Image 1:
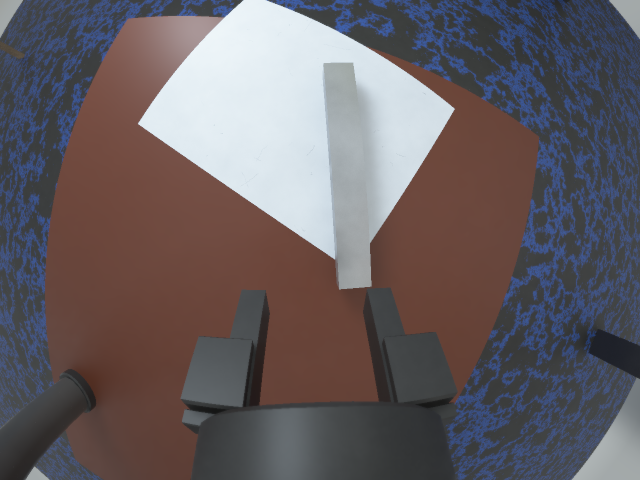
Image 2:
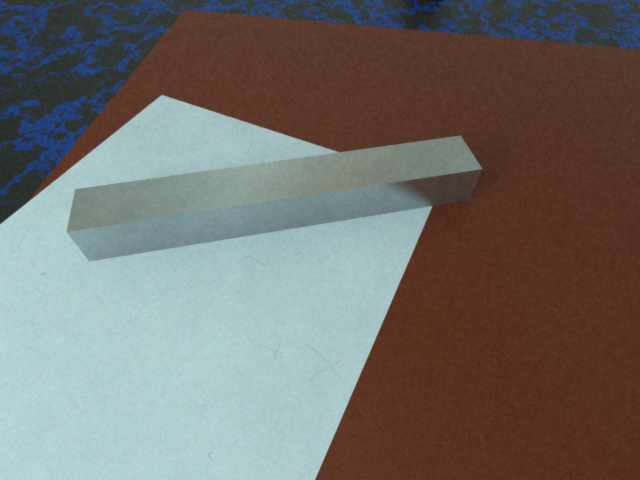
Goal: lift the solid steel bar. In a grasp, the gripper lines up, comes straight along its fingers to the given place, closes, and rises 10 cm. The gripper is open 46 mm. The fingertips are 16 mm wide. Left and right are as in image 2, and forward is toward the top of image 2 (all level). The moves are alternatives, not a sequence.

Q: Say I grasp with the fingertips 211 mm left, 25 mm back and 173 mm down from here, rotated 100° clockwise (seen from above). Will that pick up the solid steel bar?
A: No.

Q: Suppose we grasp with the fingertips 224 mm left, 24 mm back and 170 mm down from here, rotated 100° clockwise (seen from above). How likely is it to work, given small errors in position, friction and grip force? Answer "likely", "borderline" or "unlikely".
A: unlikely

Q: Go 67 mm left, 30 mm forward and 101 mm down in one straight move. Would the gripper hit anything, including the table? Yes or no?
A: No

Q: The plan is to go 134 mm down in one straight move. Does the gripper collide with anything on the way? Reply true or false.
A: false
